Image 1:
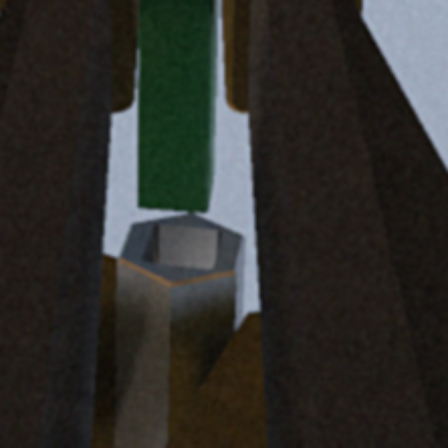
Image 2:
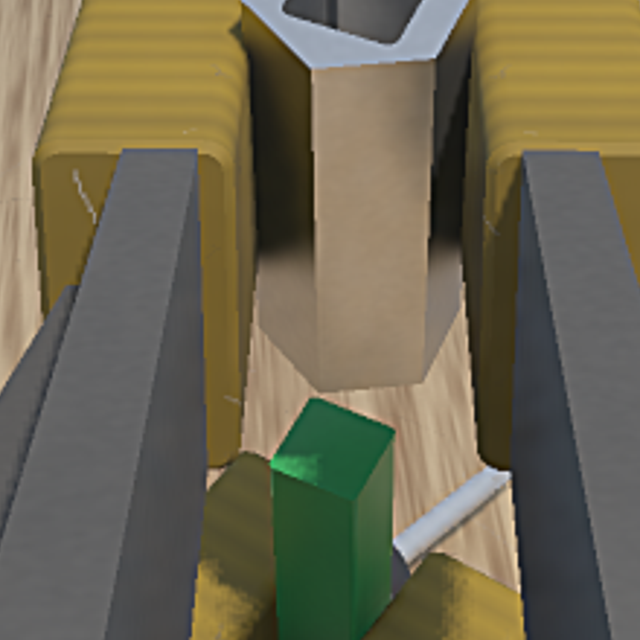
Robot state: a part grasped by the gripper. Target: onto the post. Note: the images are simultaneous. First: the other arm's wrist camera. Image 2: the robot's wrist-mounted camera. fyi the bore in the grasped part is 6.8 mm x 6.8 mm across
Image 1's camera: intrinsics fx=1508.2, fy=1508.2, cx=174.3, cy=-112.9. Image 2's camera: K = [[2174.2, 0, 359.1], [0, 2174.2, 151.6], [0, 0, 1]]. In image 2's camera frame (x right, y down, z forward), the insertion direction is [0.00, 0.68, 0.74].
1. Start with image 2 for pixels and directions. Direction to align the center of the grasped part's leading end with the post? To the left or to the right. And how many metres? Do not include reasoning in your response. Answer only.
Left, 0.0018 m
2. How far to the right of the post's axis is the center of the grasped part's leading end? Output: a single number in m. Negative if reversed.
0.0018
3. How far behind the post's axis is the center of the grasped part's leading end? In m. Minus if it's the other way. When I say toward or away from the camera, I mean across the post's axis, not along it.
0.0040
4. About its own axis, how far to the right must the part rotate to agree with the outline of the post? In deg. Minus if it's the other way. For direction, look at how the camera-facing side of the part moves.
-3.0
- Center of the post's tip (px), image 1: [176, 192]
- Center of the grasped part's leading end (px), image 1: [182, 246]
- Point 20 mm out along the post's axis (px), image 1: [173, 379]
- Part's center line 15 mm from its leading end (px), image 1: [179, 380]
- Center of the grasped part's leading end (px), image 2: [359, 320]
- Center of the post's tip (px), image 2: [332, 447]
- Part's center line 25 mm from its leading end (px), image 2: [360, 43]
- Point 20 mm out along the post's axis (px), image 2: [330, 250]
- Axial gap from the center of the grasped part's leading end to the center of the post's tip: 0.0083 m
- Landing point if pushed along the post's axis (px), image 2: [359, 397]
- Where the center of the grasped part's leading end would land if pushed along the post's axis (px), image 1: [183, 168]
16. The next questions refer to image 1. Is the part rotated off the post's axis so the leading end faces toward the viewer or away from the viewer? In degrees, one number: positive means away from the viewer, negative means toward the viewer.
0.6
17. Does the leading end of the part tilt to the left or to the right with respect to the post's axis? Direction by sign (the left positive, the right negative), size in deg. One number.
-0.3
